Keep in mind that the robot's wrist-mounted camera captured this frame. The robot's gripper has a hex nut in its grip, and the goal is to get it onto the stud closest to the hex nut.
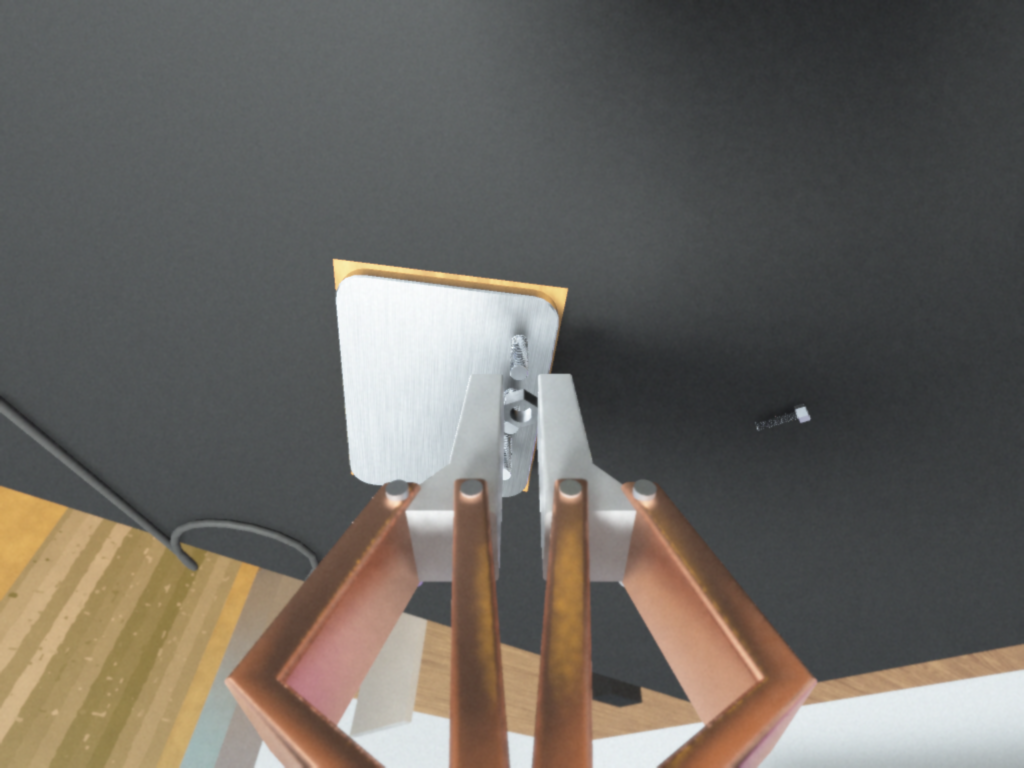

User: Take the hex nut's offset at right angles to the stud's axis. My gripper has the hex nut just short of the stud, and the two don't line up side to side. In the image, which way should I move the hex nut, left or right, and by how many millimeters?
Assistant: Left, 0.9 mm
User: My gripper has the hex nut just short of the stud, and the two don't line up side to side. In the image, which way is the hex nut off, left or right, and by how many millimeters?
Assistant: Right, 0.9 mm
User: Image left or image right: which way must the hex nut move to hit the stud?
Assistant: Image left
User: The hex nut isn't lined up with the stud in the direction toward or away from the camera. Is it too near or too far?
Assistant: Too far
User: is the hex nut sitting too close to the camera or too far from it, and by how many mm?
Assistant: too far from the camera, 0.7 mm
